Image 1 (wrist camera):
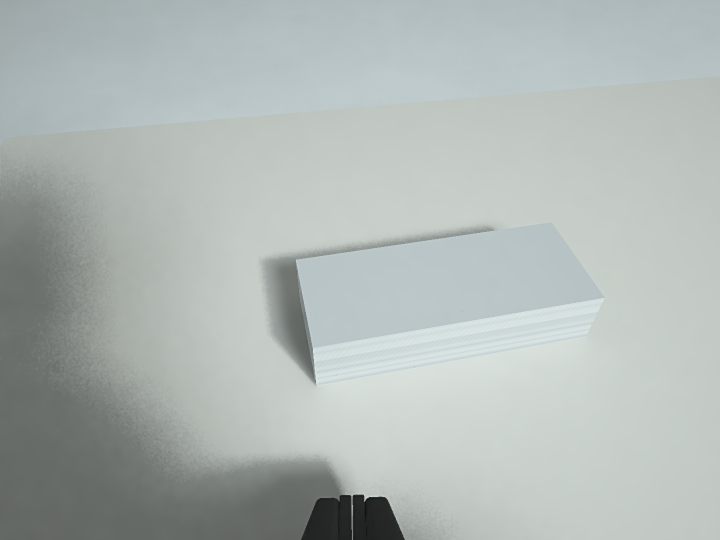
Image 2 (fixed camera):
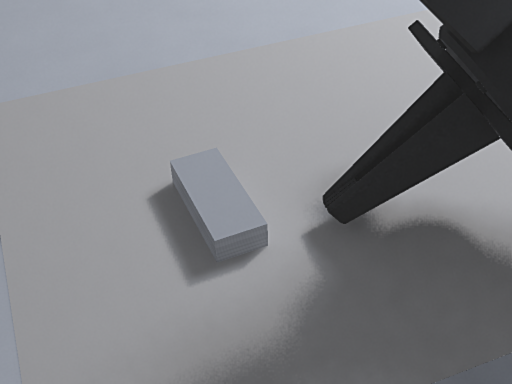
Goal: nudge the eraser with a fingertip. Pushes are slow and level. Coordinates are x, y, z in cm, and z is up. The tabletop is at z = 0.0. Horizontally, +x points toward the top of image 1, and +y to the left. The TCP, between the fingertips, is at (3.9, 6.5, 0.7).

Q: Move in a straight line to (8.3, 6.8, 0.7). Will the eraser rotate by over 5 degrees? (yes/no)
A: yes

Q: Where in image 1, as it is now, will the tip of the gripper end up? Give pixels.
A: (340, 310)

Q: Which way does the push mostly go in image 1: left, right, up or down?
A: up
